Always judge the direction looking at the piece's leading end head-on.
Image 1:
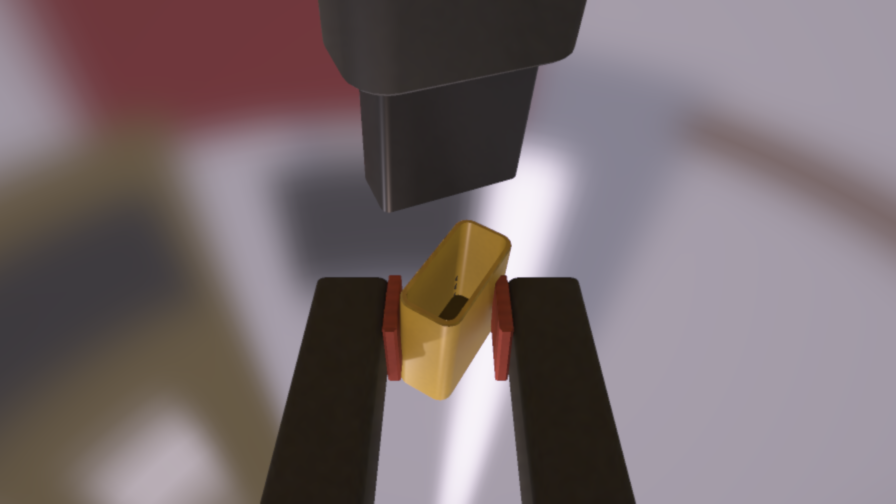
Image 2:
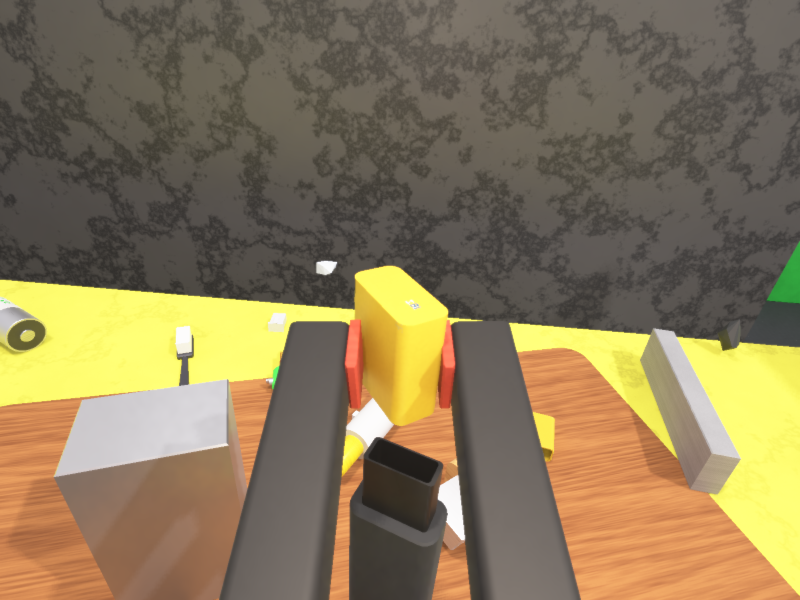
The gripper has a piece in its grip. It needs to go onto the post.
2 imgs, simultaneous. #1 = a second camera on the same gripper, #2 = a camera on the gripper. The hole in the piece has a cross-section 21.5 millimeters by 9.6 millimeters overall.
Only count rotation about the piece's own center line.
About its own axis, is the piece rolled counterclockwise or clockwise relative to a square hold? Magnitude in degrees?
30.2 degrees clockwise
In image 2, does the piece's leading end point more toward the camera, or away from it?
Away
